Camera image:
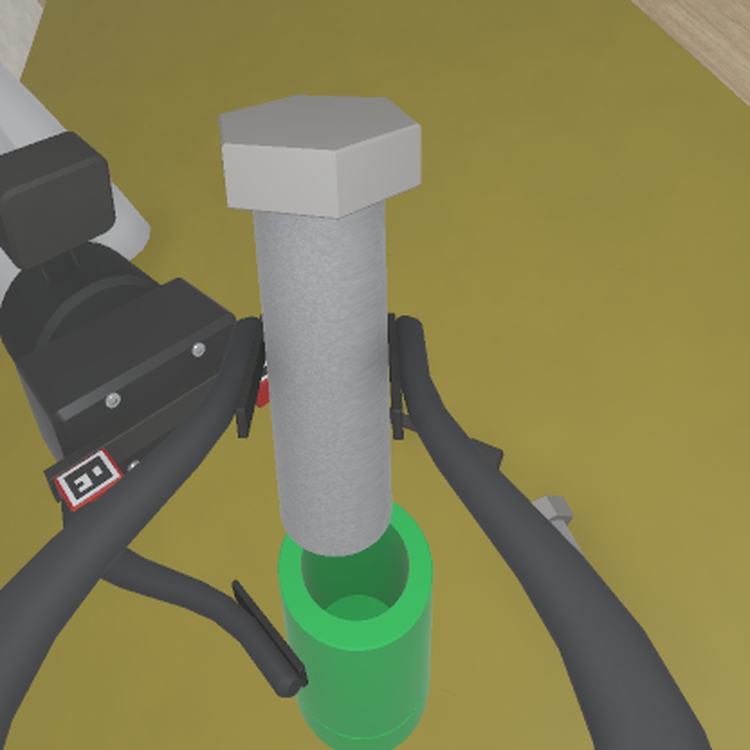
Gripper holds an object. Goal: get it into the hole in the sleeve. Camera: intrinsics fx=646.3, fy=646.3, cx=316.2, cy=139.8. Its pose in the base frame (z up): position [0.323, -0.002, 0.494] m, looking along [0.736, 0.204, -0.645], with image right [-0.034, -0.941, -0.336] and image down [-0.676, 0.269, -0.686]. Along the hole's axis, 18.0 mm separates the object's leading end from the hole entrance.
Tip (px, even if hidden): (336, 510)
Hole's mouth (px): (354, 561)
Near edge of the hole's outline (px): (359, 620)
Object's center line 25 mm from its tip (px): (330, 418)
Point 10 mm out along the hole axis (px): (353, 534)
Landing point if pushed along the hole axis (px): (339, 560)

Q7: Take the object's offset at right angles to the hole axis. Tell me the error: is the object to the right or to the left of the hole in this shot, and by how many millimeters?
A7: To the left, 3.5 millimeters

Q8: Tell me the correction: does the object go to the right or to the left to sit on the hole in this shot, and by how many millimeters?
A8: To the right, 3.5 millimeters

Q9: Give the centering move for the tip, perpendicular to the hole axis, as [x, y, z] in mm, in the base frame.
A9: [-0.4, -3.4, -0.9]

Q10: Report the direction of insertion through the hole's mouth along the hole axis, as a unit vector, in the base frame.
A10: [-0.28, 0.28, -0.92]

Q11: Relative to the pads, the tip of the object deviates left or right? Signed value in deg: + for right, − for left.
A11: 0

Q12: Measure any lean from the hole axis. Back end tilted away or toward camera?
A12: away

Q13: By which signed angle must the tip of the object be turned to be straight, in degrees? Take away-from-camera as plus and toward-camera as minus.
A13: +8°

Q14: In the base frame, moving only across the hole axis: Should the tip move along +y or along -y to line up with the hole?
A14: -y
